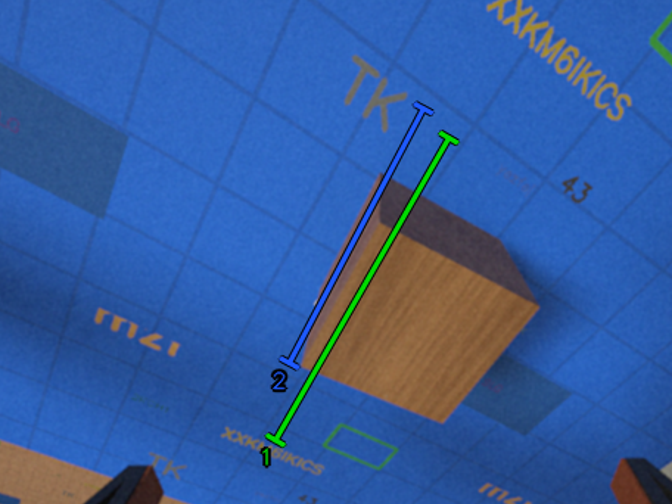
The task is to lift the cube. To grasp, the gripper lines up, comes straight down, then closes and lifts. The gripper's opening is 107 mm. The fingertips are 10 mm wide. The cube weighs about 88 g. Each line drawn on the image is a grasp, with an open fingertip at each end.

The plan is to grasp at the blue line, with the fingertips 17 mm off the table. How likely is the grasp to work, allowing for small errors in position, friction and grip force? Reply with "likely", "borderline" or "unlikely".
likely
